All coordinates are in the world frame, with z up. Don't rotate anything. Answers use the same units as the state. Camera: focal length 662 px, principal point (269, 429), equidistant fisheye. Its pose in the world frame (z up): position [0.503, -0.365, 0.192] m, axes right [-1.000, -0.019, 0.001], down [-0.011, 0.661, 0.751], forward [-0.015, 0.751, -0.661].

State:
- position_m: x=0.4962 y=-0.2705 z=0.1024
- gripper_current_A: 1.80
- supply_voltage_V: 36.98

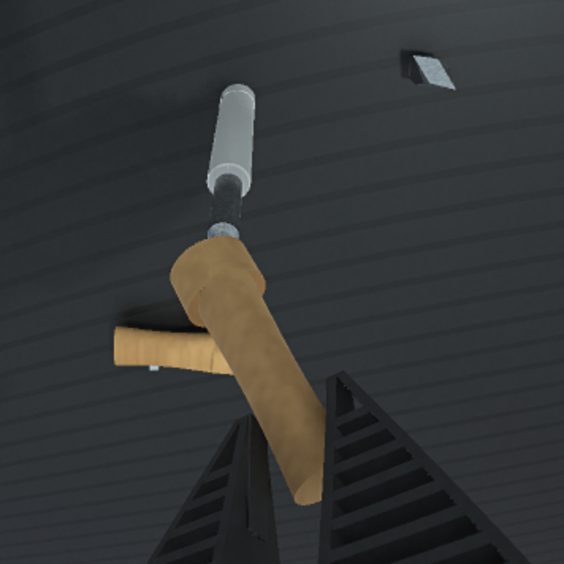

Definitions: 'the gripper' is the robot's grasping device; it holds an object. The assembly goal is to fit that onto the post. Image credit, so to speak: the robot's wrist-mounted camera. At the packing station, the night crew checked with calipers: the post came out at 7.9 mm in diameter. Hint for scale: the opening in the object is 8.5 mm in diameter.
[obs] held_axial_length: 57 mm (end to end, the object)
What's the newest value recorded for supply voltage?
36.98 V

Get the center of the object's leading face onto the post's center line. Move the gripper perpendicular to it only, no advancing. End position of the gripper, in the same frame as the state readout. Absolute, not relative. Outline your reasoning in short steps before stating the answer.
Now at x=0.4962 y=-0.2705 z=0.1024
Move by x=-0.0024 y=0.0029 z=0.0000
x: 0.4962 - 0.0024 = 0.4938
y: -0.2705 + 0.0029 = -0.2676
z: 0.1024 + 0.0000 = 0.1024
Answer: x=0.4938 y=-0.2676 z=0.1024
